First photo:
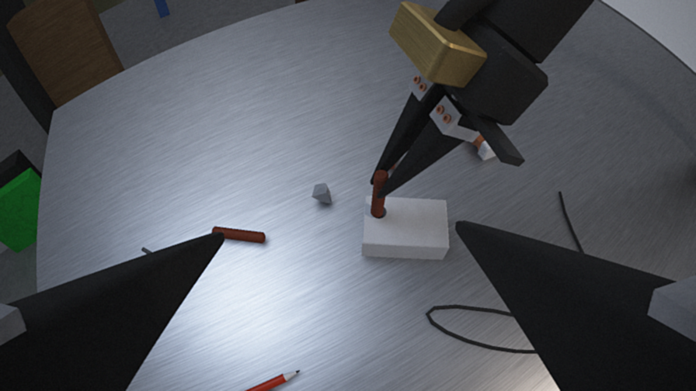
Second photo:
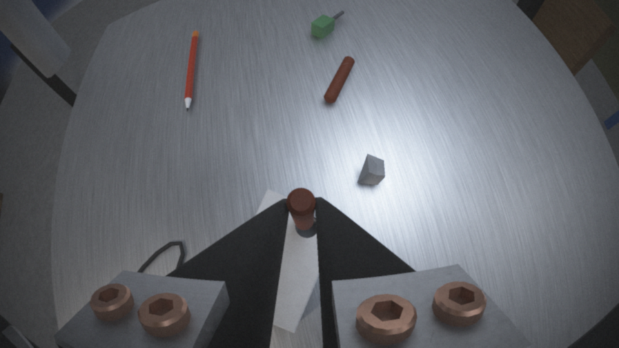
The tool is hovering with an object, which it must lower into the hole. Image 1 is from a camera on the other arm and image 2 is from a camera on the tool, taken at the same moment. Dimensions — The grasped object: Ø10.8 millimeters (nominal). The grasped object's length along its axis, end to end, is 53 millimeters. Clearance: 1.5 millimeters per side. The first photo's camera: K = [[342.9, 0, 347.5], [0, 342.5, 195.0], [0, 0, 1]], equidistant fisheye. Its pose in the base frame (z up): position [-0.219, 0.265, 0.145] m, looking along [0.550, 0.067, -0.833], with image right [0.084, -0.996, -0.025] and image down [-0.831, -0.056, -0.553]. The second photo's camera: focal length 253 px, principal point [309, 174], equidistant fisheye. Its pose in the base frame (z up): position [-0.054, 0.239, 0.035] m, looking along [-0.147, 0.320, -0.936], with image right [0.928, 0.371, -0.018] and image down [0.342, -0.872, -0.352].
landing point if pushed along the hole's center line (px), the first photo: [376, 214]
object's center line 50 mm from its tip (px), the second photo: [301, 202]
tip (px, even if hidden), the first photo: [376, 212]
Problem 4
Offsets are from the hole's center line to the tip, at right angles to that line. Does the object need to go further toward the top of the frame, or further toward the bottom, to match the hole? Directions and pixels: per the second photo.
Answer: Further toward the bottom
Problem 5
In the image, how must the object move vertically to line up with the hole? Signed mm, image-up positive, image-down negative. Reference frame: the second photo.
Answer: -2.6 mm
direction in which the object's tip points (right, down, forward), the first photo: [0.00, 0.57, 0.82]
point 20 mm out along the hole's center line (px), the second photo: [306, 220]
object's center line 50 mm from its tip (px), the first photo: [381, 176]
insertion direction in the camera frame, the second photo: [0.02, 0.35, 0.94]
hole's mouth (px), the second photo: [307, 226]
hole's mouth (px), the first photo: [378, 211]
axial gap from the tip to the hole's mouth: 2.0 mm
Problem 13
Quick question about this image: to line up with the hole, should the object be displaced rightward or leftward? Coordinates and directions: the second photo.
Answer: It should be displaced rightward.
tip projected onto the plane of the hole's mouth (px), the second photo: [304, 221]
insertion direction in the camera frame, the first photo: [0.02, 0.55, 0.83]
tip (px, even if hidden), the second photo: [304, 221]
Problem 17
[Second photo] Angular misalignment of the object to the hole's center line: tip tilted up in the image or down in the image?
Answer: up
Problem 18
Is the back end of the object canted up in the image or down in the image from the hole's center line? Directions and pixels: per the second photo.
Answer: down
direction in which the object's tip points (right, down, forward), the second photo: [0.00, 0.32, 0.95]
